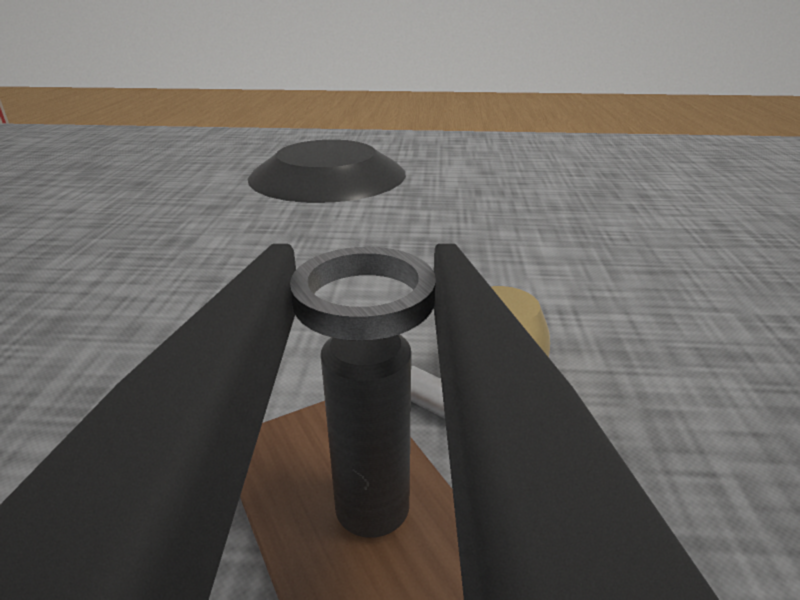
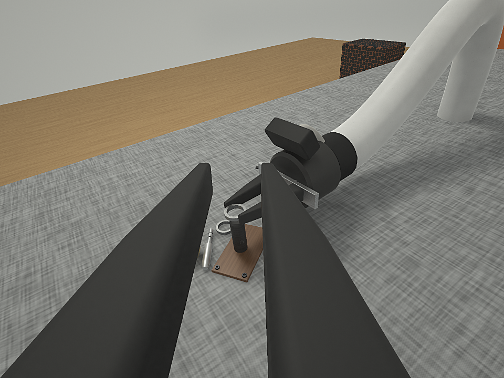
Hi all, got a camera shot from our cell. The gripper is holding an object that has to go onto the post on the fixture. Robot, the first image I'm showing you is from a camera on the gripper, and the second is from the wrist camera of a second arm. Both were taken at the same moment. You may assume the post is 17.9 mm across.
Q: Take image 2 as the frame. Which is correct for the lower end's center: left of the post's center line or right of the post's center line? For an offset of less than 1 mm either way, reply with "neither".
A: neither
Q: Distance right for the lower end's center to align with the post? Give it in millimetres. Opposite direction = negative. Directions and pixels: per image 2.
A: -0.1
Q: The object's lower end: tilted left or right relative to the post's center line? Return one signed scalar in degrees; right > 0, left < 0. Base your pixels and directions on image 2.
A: 0
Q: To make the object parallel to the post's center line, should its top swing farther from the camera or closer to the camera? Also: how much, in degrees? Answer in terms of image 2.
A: 0 degrees
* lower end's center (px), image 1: (364, 301)
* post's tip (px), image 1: (365, 343)
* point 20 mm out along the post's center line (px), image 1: (361, 250)
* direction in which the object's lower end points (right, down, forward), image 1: [0.00, 0.86, 0.51]
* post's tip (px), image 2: (236, 220)
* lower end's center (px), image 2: (235, 214)
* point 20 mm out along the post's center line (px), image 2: (234, 207)
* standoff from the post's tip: 9.7 mm
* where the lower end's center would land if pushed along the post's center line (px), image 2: (236, 220)
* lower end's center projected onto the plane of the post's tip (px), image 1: (366, 343)
